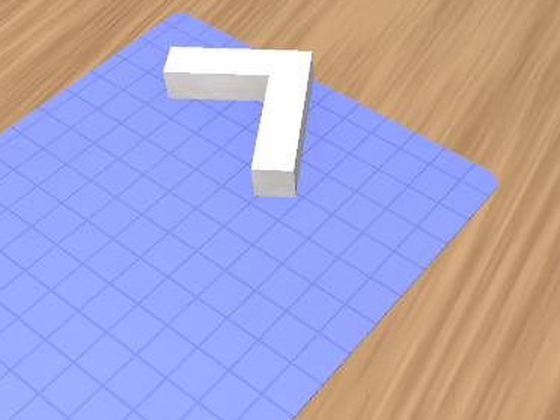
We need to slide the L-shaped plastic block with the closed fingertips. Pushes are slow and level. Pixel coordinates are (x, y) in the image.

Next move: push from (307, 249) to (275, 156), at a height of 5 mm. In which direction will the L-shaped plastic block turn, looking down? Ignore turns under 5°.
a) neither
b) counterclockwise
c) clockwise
a
